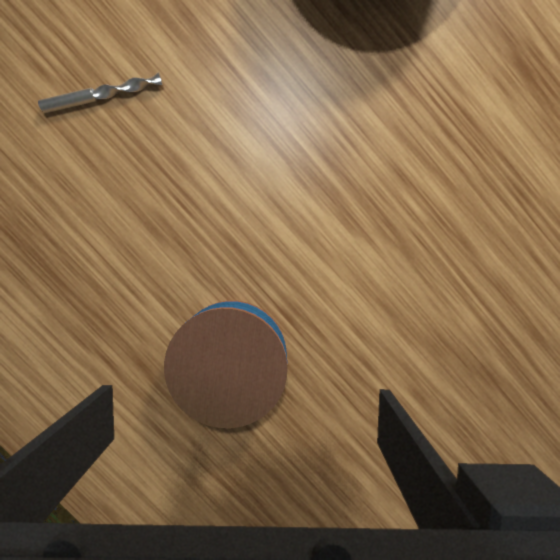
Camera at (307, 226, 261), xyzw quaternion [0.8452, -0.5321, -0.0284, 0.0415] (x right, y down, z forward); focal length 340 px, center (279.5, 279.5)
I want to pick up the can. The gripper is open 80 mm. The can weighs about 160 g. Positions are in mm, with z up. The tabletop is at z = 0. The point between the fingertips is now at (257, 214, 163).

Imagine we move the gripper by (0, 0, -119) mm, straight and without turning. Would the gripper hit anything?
No.

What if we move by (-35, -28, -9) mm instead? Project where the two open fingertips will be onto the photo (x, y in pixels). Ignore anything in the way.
(162, 522) and (396, 526)

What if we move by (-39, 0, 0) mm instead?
(65, 519) and (320, 523)
